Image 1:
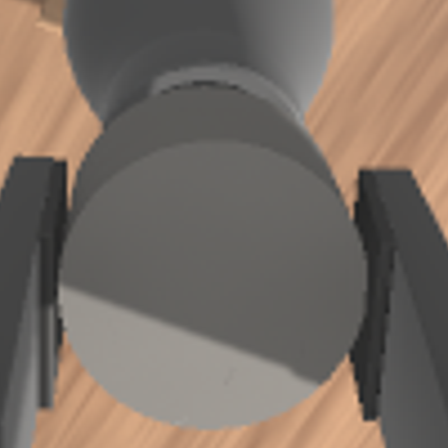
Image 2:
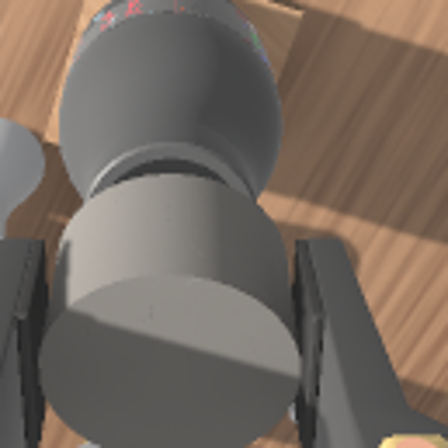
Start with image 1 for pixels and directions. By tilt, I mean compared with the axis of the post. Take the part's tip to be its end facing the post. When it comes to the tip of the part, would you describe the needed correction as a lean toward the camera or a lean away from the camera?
Toward
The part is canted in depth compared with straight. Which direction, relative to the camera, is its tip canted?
Away from the camera
